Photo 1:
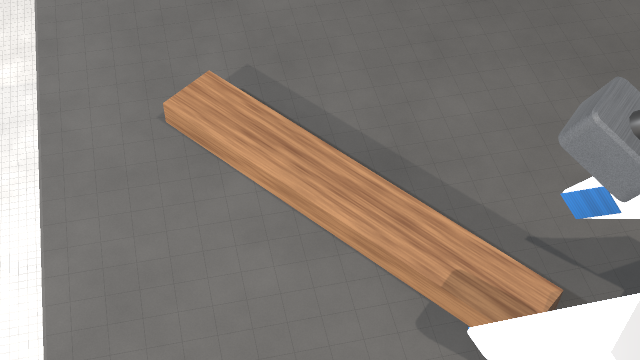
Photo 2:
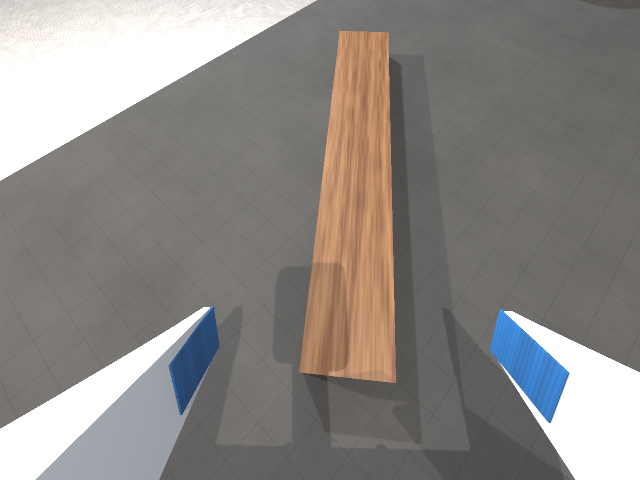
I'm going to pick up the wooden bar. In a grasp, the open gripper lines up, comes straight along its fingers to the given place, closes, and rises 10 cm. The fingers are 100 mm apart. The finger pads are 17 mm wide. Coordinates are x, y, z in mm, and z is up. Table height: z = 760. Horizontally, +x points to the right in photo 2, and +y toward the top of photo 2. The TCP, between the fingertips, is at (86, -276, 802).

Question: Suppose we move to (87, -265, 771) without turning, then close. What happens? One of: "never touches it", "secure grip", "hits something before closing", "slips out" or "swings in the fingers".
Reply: secure grip

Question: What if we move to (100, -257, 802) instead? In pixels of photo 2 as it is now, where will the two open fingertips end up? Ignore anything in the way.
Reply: (260, 276) and (517, 278)

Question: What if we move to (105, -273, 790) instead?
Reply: (275, 323) and (524, 327)

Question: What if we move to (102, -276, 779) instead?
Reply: (271, 334) and (502, 337)

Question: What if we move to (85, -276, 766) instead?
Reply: (241, 337) and (449, 340)
